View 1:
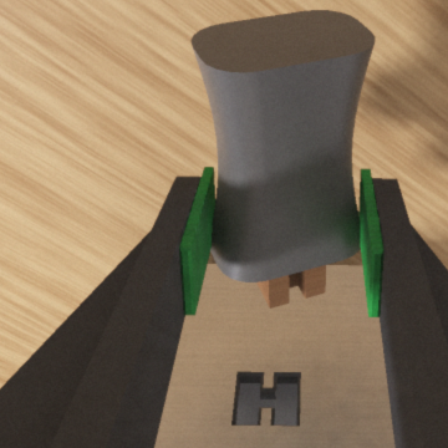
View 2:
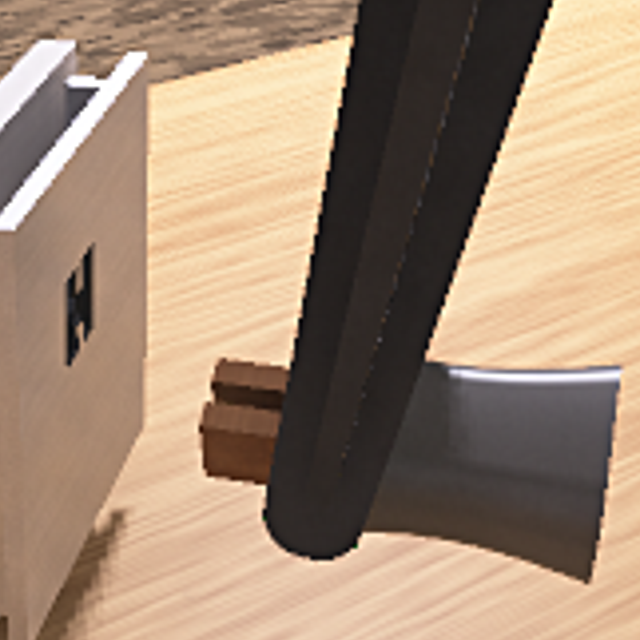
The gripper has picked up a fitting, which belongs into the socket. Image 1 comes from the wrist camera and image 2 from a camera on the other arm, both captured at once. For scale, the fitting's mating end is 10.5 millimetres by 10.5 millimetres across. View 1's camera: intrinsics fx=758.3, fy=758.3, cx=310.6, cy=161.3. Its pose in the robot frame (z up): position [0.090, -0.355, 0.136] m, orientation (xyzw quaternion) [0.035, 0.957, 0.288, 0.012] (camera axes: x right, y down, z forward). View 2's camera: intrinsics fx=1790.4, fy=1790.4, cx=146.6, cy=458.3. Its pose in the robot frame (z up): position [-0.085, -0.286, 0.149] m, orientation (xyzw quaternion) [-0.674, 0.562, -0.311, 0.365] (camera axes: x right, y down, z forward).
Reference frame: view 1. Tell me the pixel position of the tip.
(287, 282)
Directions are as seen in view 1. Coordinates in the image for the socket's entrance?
(267, 397)
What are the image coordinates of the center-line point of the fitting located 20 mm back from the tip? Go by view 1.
(285, 192)
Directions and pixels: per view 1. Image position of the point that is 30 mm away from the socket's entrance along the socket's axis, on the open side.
(263, 272)
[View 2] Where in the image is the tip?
(210, 417)
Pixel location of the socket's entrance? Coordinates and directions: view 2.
(80, 306)
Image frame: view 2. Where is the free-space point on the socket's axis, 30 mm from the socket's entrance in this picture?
(320, 338)
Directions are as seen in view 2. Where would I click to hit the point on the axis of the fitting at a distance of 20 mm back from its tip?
(372, 440)
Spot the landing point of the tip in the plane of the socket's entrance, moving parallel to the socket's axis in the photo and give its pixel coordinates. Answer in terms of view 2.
(73, 397)
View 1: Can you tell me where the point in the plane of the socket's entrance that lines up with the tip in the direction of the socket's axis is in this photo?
(287, 350)
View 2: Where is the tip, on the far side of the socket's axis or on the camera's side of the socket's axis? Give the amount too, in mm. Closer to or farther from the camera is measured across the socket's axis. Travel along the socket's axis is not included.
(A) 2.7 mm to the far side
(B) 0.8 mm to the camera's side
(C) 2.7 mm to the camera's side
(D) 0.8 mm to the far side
A
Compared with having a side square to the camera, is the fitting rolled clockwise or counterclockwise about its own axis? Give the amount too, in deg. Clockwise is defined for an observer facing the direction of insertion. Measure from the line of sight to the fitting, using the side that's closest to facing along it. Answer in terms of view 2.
36° clockwise
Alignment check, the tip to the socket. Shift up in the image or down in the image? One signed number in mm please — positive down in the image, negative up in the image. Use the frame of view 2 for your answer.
-11.3
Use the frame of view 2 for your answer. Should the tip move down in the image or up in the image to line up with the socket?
up
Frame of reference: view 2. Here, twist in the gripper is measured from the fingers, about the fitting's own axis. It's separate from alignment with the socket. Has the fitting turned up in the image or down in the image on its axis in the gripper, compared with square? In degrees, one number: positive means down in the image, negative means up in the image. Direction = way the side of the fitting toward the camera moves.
22
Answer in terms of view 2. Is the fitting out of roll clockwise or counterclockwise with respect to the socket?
counterclockwise
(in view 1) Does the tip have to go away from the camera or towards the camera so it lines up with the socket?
towards
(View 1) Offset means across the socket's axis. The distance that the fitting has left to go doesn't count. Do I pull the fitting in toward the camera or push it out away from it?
Pull it in toward the camera, 11.0 mm.
